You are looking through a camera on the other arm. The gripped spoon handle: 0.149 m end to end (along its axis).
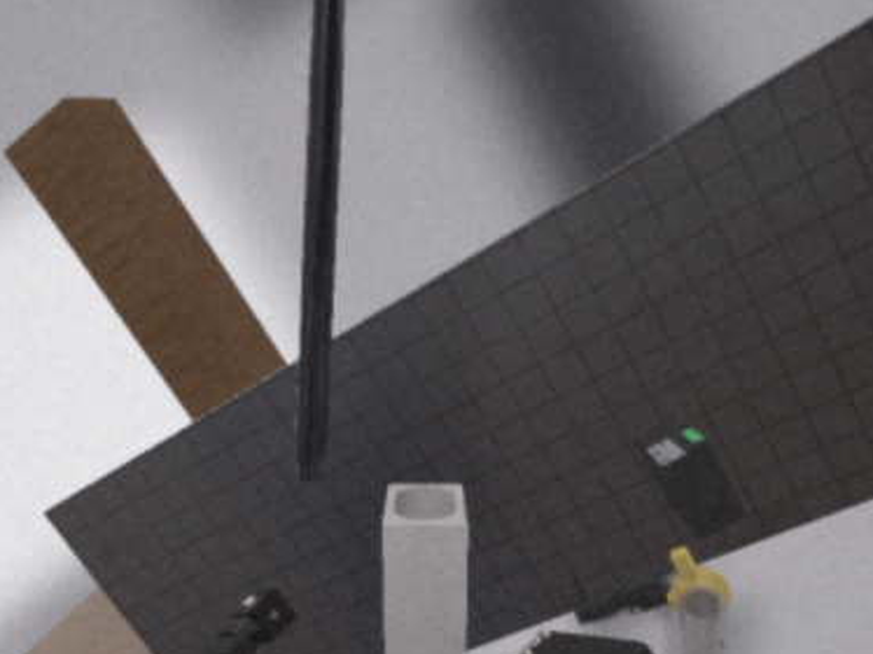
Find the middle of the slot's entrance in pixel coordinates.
(425, 502)
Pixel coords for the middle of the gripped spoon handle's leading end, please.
(310, 477)
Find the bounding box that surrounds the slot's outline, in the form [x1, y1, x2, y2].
[393, 486, 456, 519]
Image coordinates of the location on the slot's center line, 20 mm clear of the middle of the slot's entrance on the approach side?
(425, 367)
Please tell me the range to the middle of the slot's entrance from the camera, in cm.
12.1 cm
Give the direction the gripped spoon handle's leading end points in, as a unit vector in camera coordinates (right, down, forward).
[-0.07, 0.98, 0.19]
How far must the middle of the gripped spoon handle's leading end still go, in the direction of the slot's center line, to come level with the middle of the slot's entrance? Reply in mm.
4 mm
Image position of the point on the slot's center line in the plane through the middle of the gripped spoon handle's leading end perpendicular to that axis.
(425, 477)
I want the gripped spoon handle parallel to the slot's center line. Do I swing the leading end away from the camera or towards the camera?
away
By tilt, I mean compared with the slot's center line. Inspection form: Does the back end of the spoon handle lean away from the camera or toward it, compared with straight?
The back end leans 5° away from the camera.
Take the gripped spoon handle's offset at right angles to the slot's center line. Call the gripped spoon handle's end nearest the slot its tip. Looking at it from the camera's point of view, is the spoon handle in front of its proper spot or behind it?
behind
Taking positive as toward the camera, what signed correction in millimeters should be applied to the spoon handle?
+2 mm
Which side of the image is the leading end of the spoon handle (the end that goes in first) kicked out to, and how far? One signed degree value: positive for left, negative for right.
4°
